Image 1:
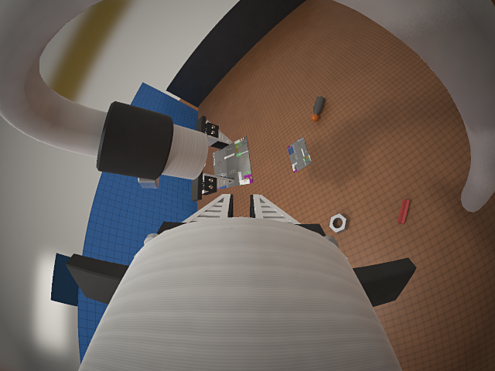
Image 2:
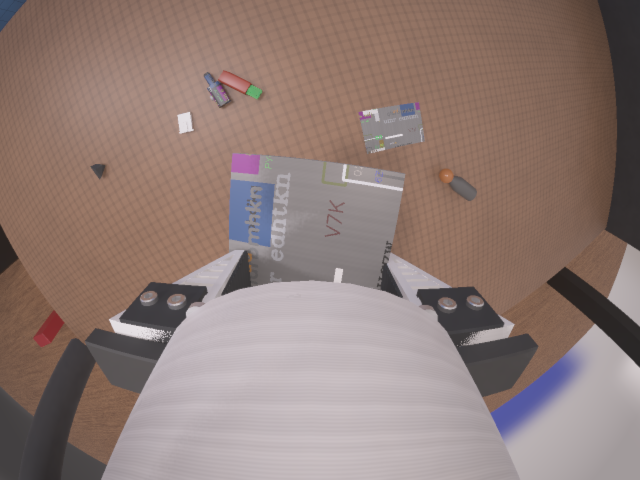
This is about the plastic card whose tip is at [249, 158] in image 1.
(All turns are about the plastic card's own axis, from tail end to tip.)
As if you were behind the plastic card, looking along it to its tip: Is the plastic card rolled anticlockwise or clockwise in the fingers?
Clockwise
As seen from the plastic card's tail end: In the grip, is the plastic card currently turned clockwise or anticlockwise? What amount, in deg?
Clockwise, 12°
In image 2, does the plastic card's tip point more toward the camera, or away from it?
Away
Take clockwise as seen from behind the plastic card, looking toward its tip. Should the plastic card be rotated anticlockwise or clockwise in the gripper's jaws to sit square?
Anticlockwise
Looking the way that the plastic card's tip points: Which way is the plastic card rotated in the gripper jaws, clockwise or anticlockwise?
Clockwise
